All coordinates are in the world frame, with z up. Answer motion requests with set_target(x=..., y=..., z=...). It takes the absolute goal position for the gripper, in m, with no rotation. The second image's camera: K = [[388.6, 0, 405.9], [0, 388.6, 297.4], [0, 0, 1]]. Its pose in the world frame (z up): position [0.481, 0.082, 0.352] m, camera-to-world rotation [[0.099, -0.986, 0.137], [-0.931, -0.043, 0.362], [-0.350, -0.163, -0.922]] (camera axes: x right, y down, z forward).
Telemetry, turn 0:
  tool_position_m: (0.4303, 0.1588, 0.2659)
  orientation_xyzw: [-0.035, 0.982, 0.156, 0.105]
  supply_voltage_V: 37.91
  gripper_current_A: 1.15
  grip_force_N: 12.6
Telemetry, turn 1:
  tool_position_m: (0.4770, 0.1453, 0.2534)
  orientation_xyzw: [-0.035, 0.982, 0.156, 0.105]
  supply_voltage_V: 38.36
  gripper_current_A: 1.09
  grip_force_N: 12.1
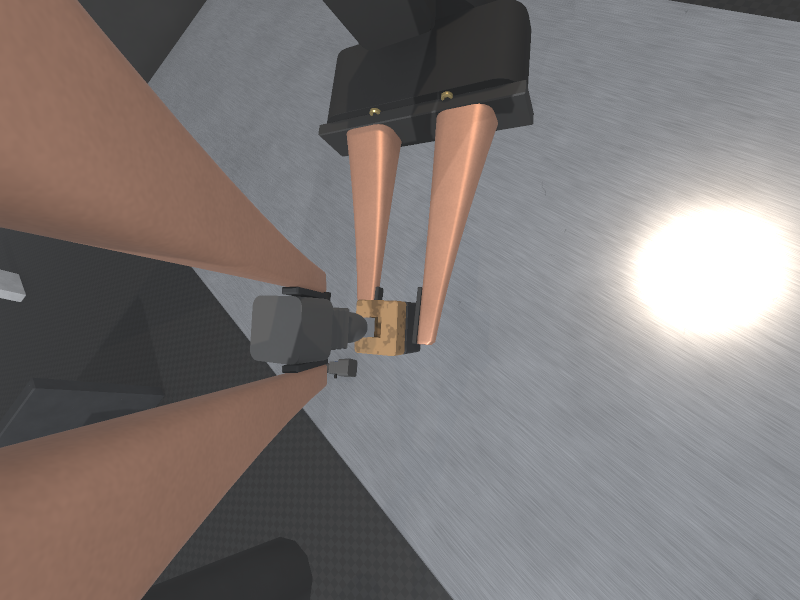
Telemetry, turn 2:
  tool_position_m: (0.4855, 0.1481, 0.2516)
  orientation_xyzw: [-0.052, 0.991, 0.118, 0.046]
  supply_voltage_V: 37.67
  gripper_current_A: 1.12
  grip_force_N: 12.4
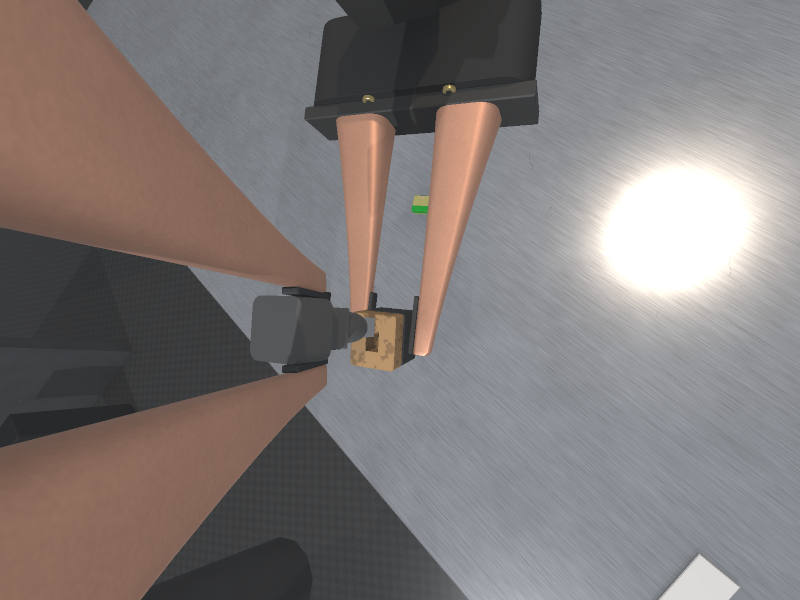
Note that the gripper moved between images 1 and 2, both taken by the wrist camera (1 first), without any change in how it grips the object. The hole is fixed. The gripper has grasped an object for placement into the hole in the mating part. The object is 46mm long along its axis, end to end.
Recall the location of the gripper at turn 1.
(0.4770, 0.1453, 0.2534)

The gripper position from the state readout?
(0.4855, 0.1481, 0.2516)
